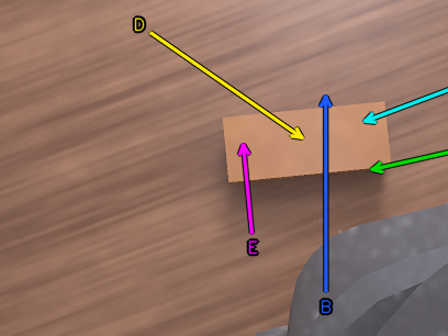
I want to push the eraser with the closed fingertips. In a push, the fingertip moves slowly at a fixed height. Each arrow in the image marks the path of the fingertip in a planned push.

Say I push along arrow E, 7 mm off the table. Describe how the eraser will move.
It slides, and turns clockwise by about 25° (seen from above).
